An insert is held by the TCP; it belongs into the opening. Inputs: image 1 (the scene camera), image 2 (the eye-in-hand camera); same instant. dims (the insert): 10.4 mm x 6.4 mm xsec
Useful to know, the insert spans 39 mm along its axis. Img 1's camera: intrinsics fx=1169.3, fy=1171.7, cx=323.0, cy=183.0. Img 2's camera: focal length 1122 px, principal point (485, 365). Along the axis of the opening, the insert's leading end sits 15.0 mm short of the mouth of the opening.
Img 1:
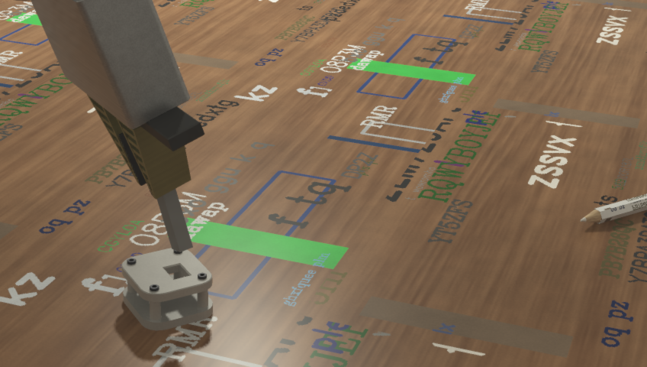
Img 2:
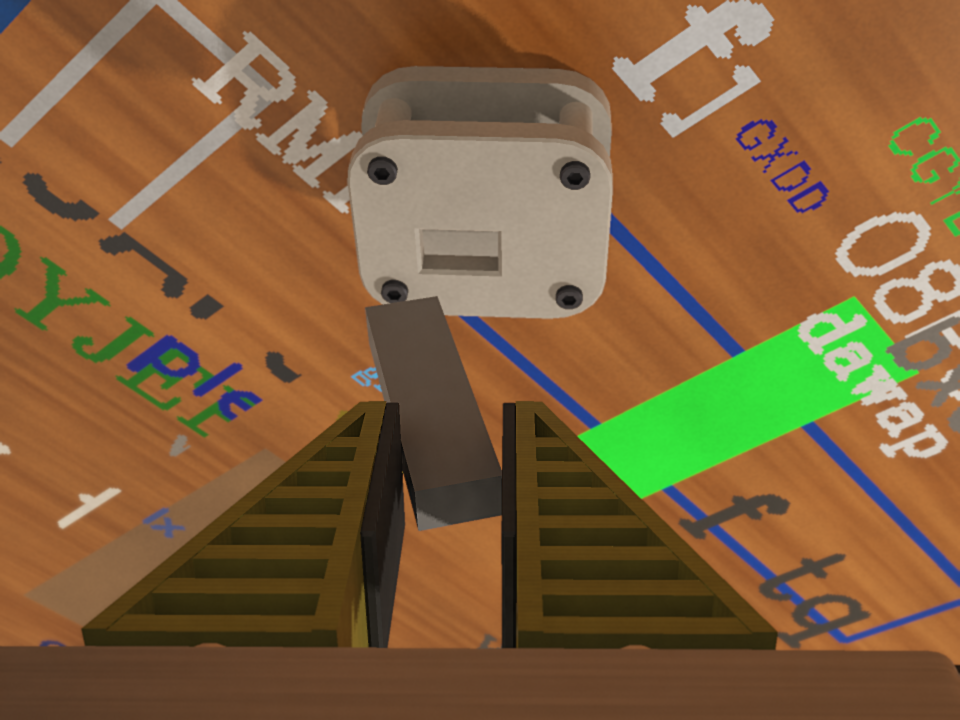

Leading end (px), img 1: (182, 248)
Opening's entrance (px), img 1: (176, 271)
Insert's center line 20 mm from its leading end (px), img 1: (169, 206)
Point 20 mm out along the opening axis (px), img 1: (175, 232)
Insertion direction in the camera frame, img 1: [-0.02, 0.91, 0.42]
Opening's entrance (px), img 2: (458, 252)
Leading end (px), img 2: (403, 320)
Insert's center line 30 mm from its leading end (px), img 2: (445, 454)
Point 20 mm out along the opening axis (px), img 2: (447, 344)
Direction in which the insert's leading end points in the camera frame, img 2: [-0.23, -0.58, 0.78]
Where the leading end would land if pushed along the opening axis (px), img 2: (414, 252)
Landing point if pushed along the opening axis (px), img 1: (183, 277)
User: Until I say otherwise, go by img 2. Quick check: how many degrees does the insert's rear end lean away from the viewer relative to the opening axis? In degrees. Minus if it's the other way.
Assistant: -12
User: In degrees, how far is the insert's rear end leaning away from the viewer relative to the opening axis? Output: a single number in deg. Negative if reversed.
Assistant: -12
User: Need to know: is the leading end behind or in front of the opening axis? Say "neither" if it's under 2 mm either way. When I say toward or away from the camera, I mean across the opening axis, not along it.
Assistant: neither
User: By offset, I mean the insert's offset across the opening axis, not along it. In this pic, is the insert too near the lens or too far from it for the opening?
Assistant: Too far
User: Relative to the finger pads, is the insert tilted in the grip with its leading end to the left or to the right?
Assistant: Left
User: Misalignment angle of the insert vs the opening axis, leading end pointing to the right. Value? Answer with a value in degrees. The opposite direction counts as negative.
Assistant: -15
